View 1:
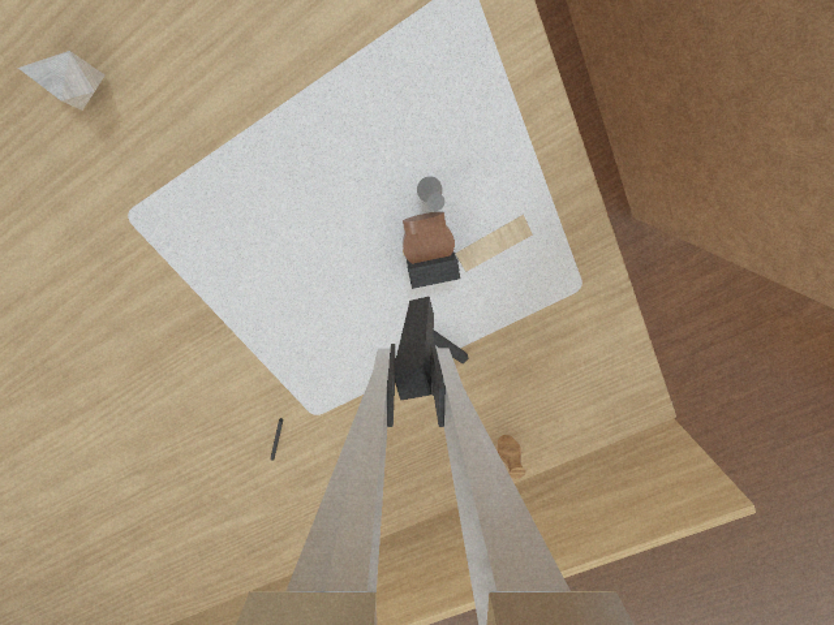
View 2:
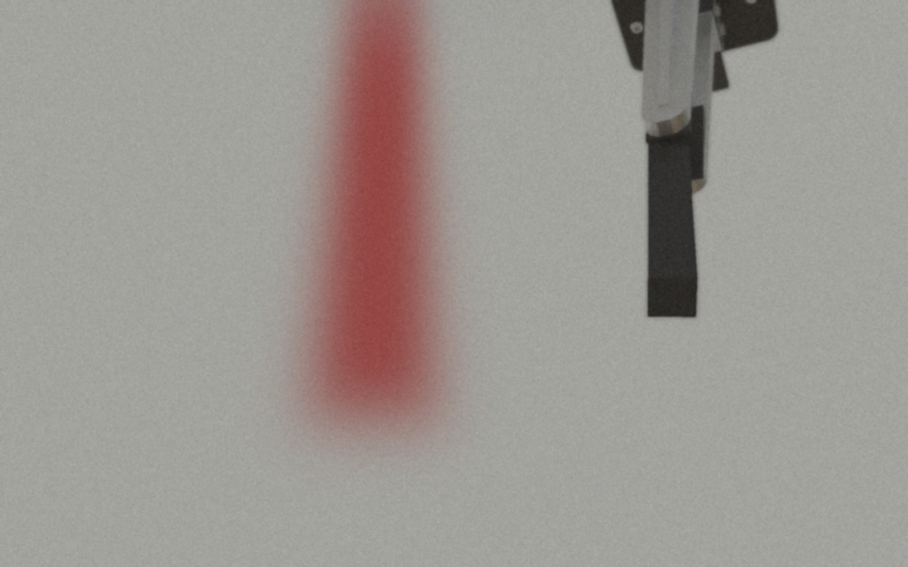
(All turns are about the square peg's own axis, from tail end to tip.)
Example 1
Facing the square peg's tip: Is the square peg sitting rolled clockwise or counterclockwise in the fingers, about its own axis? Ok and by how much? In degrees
15 degrees clockwise
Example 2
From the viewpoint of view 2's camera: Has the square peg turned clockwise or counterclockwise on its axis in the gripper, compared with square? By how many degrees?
15 degrees clockwise
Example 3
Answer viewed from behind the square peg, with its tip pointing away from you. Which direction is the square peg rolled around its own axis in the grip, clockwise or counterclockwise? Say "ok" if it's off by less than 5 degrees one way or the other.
counterclockwise
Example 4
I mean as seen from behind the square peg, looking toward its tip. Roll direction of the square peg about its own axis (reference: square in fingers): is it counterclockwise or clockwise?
counterclockwise
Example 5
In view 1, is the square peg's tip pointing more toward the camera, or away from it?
away
